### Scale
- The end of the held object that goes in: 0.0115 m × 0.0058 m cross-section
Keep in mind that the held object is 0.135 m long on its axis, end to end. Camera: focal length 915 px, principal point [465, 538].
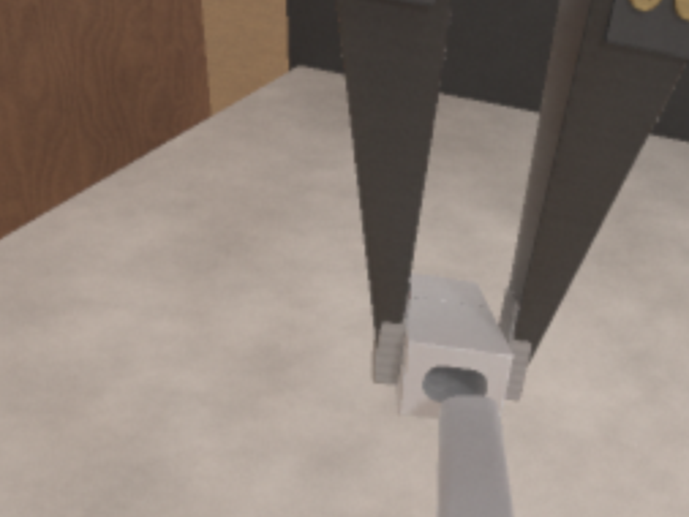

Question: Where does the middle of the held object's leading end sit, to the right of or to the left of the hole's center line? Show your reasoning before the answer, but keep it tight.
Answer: Leading end at [469, 404], hole at [455, 386]
Gap along the axis ≈ 10.1 mm
Pushed straight in, it lands at [463, 386]
Its miss has a component of 7.7 px to the right
Scale that way ≈ 4.94 px/mm
Offset = 7.7 / 4.94 = 1.6 mm
=> right
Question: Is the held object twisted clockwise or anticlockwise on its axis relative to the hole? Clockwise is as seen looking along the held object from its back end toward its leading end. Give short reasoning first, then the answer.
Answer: Across its leading end, its midline runs from [451, 404] to [487, 404]
Matched to the hole, that would run from [451, 401] to [486, 406]
So it's rolled about 9° anticlockwise
=> anticlockwise
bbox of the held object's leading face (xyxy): [451, 395, 487, 412]
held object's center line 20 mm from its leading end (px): [471, 443]
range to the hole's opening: 18.8 cm
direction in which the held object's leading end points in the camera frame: [-0.01, -0.48, 0.88]
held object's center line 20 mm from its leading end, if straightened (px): [482, 445]
